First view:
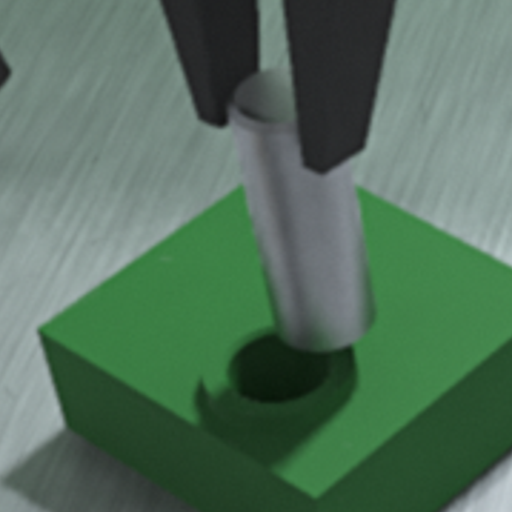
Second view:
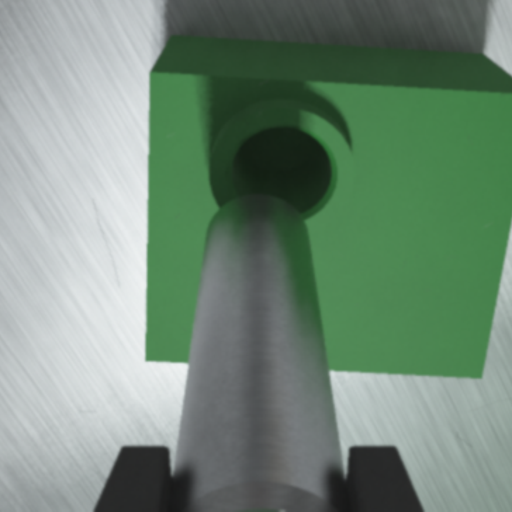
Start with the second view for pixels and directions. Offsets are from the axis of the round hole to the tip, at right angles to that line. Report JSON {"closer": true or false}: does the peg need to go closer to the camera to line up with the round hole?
{"closer": true}
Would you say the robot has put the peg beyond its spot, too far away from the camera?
Yes
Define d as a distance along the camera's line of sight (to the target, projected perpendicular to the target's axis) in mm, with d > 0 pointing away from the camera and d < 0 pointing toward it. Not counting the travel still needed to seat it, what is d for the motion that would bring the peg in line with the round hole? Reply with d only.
-13
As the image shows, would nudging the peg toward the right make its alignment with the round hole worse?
No
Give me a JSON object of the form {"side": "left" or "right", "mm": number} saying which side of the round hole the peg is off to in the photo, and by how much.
{"side": "left", "mm": 7}
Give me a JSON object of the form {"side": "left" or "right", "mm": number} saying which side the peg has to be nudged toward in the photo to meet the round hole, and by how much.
{"side": "right", "mm": 7}
